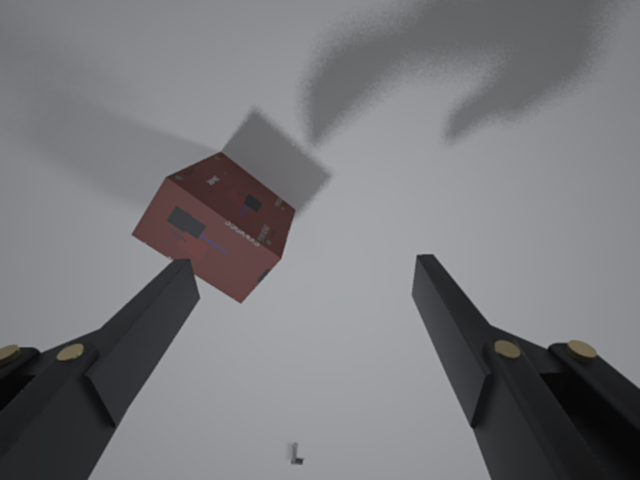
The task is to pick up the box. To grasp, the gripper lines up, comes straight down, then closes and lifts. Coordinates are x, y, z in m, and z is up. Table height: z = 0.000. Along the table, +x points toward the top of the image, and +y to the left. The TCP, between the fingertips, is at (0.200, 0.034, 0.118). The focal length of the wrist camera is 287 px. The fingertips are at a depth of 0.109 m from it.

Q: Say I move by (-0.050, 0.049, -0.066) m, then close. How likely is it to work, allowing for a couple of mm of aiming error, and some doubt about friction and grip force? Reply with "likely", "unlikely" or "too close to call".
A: unlikely
